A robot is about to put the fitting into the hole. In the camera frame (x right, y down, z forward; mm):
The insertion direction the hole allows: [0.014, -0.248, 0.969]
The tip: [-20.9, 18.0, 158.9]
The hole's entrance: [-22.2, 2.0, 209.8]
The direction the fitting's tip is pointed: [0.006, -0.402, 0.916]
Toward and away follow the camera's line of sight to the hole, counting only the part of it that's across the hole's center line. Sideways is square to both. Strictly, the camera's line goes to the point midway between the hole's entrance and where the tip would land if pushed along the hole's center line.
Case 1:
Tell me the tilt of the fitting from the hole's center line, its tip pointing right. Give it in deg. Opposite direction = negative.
-4

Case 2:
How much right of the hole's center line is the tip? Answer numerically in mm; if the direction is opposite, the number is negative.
+3.0

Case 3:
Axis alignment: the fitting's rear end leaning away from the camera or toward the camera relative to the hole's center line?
Away

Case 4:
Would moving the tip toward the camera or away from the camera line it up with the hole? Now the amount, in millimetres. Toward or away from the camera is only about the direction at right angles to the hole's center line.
Toward, 1.8 mm
